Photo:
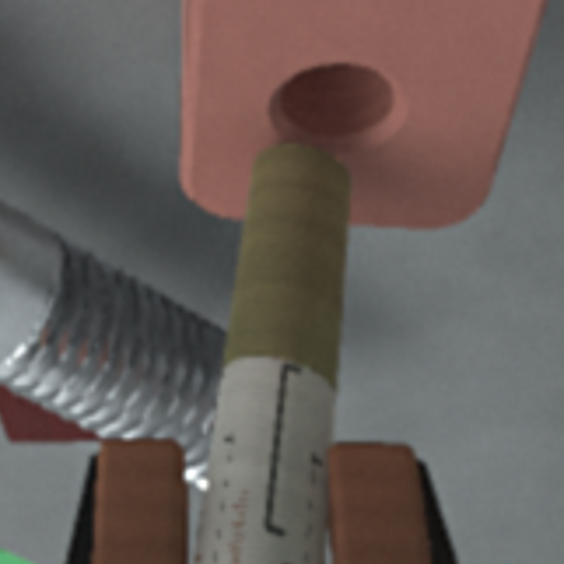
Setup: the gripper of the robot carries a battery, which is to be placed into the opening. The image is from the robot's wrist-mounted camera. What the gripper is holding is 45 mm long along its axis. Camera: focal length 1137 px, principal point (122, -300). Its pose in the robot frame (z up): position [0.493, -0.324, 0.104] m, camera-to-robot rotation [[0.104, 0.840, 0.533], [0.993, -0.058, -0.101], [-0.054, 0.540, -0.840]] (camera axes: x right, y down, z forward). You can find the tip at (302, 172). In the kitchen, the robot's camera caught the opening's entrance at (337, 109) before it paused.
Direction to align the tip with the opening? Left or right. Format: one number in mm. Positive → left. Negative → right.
-4.4
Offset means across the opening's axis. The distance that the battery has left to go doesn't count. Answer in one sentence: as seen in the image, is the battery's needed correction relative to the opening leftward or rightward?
Its needed correction is rightward.
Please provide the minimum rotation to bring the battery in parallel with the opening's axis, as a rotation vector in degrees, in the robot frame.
[-10, 0, 0]
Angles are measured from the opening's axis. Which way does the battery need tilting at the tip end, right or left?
Left
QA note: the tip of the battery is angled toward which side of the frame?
Right
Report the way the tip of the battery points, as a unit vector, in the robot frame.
[-0.01, 0.17, -0.98]
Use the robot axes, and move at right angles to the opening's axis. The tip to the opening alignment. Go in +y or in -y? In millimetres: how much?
4.0 mm +y
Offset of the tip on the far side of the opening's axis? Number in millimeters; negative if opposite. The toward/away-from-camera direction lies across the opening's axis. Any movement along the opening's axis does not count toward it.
7.4
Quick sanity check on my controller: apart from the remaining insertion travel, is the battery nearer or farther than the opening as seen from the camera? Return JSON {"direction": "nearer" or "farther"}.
{"direction": "farther"}
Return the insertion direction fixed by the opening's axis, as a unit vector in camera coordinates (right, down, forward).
[0.05, -0.54, 0.84]
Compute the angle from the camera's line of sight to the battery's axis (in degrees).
56
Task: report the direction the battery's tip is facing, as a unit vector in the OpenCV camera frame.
[0.23, -0.55, 0.81]
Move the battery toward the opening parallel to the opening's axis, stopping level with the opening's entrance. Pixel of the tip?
(300, 156)
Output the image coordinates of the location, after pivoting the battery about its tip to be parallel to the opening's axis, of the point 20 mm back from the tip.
(319, 365)
